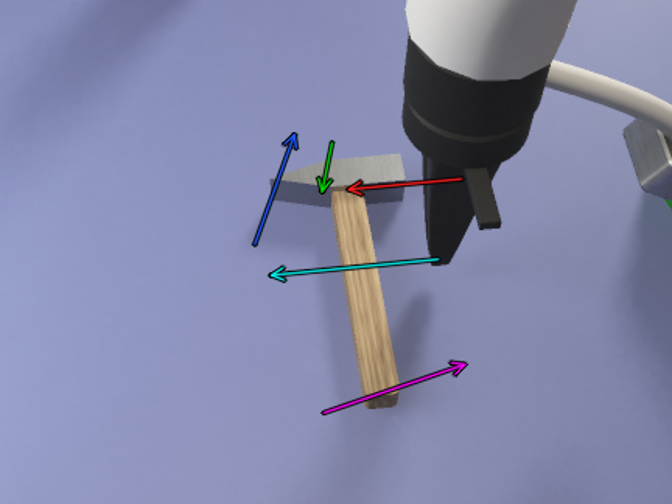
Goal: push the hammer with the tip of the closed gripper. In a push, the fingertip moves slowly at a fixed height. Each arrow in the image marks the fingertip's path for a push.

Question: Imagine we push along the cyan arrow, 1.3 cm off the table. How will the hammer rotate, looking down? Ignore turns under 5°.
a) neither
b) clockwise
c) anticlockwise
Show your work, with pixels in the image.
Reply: The push goes from (438, 259) to (271, 275).
In the image, it goes mostly left.
The center of mass is at (350, 193).
The push's line passes below the center of mass.
Pushing left, below the center of mass, turns it clockwise.
Answer: b
